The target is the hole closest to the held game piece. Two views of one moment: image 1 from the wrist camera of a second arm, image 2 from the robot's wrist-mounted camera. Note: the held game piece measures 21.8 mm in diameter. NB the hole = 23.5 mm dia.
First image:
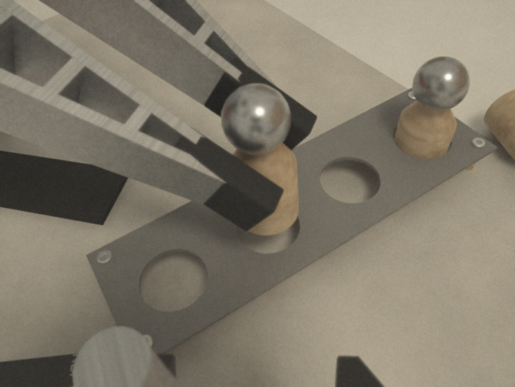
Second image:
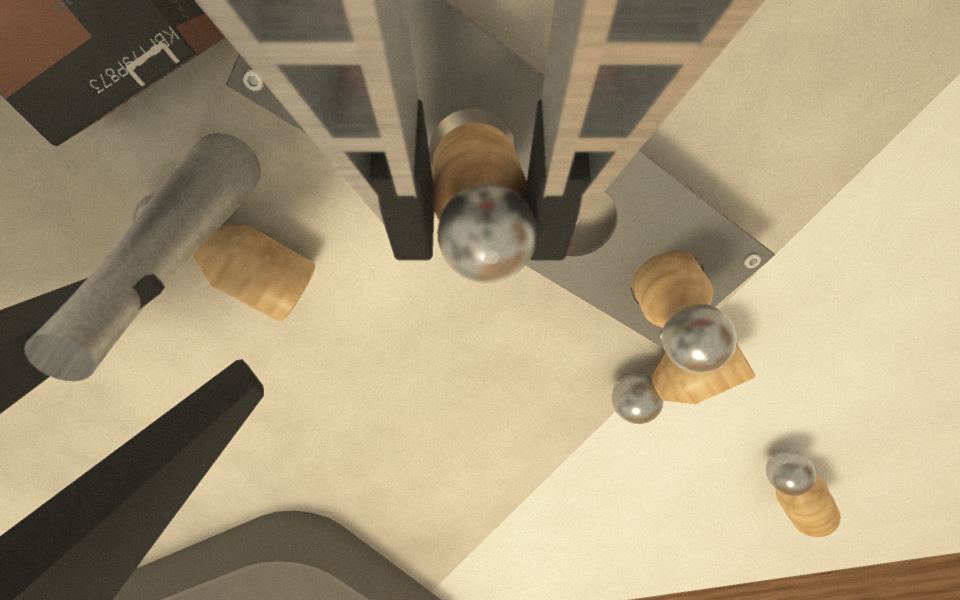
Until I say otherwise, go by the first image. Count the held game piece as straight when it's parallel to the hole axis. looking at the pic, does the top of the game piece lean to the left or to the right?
left

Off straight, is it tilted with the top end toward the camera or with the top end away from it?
Top away

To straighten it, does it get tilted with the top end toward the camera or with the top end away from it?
Top toward
